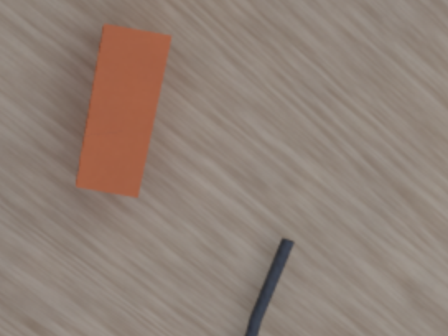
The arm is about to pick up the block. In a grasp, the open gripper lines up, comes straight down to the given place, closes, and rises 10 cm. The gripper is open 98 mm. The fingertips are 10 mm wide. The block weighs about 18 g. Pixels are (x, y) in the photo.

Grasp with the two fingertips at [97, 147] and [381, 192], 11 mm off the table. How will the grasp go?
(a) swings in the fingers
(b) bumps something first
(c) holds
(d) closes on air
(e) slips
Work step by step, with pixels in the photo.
Way in: a finger hits the block at [99, 133].
Answer: b
